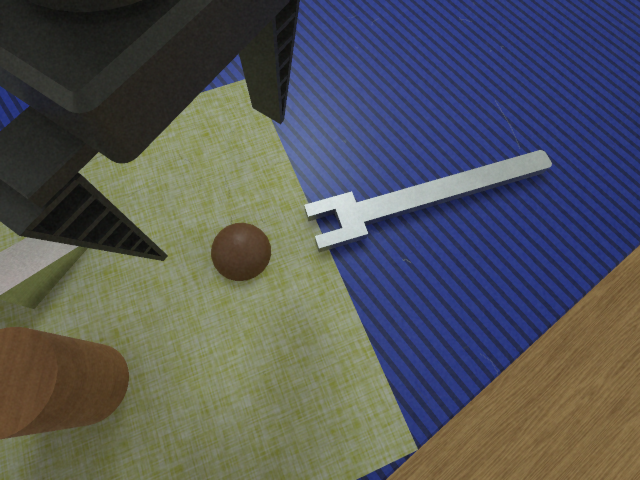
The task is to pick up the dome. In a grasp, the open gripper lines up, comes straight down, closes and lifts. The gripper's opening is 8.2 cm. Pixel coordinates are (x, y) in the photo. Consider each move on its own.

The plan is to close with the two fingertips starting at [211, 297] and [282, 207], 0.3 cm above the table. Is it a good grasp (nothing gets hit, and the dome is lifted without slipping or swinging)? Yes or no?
Yes

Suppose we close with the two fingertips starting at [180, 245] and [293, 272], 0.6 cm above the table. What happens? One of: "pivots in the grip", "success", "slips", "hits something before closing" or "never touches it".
success
